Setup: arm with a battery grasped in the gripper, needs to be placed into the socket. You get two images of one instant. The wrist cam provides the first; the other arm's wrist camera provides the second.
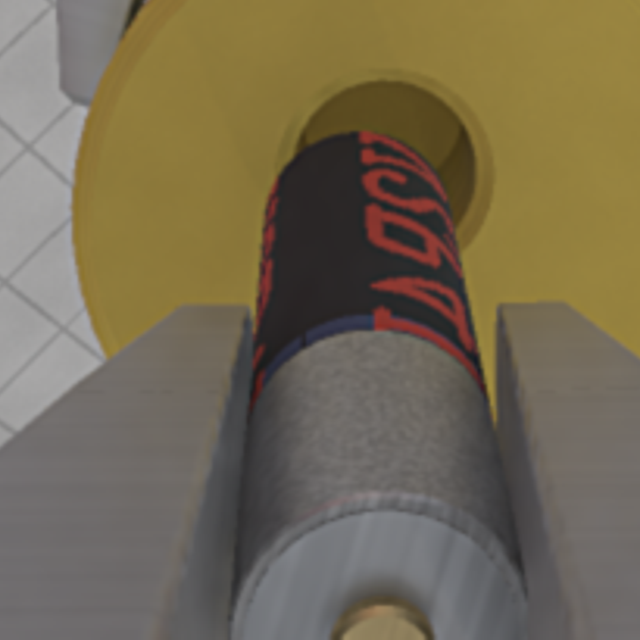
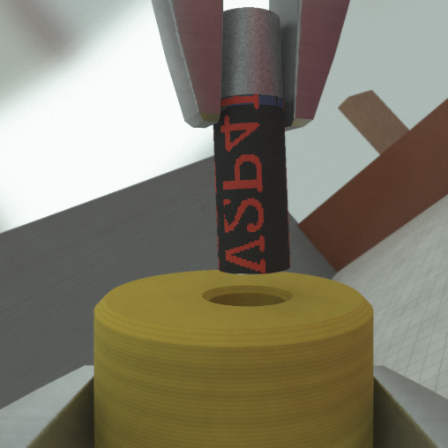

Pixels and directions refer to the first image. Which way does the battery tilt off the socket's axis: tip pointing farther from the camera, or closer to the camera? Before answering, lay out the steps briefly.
If it were straight, the battery would be seen about 19° from end-on
It's seen about 22° from end-on
Its back end leans 22 - 19 = 3° farther from the camera, so its tip points closer to the camera
So: closer

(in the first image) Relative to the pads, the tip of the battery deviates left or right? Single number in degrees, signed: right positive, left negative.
-2

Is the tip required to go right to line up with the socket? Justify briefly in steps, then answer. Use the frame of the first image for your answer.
Tip at x=357, y=220, socket at x=384, y=176
Gap along the axis ≈ 4.4 mm
Pushed straight in, it lands at x=357, y=200
Its miss has a component of 27.6 px left
Scale that way ≈ 12.6 px/mm
Offset = 27.6 / 12.6 = 2.2 mm
So: yes

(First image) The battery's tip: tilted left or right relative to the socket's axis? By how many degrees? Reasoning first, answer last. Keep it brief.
Tip at x=357, y=220
30 mm back along its center line: x=368, y=420
If it were straight, that would be at x=355, y=397
The difference has a component of 13.0 px right
At about 17.15 px/mm, that's 13.0 / 17.15 = 0.8 mm
Its back end leans asin(0.8 / 30) = 2° that way, so its tip points left
So: left, 2 degrees

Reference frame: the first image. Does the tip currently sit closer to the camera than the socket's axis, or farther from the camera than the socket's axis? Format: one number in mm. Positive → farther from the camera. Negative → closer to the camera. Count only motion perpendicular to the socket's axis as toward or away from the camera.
1.9
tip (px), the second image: x=254, y=269
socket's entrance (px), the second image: x=247, y=294
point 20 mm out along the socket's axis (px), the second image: x=247, y=191
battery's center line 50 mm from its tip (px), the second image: x=244, y=21
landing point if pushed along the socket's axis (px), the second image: x=254, y=292
